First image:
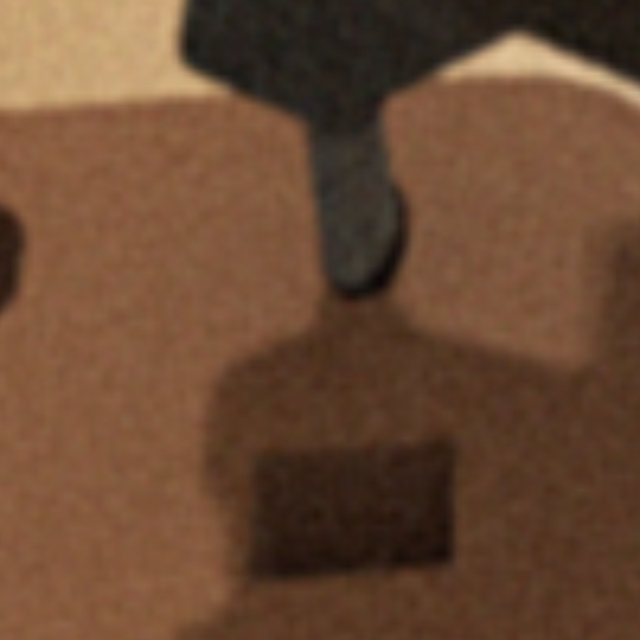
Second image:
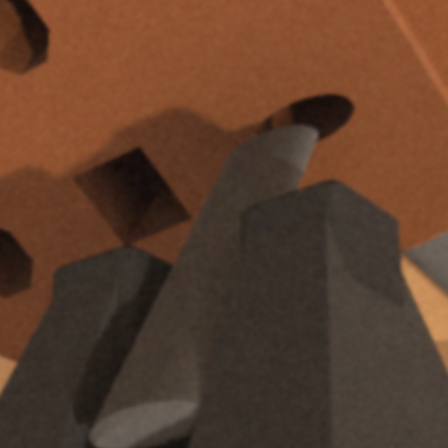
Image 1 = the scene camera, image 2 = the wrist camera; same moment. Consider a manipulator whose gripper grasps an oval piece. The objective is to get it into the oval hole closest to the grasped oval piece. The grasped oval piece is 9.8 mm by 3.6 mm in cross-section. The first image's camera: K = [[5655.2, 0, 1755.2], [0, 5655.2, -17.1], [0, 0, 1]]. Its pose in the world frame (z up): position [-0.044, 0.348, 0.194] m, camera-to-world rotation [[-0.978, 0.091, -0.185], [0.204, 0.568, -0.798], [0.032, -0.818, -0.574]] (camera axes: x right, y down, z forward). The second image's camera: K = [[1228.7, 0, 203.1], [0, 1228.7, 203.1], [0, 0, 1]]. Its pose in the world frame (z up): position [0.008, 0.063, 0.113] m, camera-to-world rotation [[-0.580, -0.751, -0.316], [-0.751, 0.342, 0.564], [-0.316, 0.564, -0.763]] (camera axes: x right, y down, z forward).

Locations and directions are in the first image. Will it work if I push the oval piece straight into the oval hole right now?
Not yet. Tilt the oval piece's rear end 3 degrees towards the camera, pivoting on its tip. Roll it 3 degrees counterclockwise, as seen from its rear end. Move the oval piece 3 mm away from the camera. Then push it straight in.
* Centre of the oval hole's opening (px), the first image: (364,234)
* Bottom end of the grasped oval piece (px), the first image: (359,239)
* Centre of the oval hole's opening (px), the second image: (303,123)
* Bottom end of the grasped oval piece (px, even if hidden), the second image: (272,145)
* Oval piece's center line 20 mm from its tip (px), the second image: (214,274)
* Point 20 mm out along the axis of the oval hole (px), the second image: (238,253)
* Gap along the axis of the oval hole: 2 mm
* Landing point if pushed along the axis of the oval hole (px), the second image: (277,135)
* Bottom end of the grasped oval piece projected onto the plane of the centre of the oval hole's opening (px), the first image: (364,269)
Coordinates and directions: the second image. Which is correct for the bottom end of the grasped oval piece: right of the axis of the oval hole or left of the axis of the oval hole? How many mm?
2 mm left
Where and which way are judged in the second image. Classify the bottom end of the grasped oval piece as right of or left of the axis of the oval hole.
Left
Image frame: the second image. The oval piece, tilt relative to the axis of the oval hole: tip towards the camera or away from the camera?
Away
